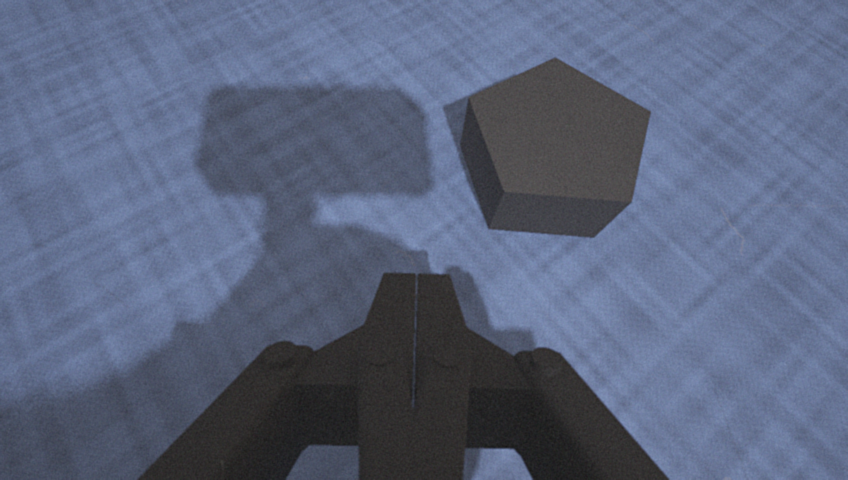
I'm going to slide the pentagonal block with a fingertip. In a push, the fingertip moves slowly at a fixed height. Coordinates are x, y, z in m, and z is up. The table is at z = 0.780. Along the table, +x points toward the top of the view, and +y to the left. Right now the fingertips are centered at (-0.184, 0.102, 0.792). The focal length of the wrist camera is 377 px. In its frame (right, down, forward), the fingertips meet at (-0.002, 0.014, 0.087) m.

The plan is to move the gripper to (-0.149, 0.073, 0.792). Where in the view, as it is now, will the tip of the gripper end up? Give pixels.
(526, 173)

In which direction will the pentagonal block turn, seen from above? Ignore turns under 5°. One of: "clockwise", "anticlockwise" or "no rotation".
no rotation

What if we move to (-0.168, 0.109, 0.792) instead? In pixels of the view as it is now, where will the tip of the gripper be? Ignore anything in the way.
(388, 236)
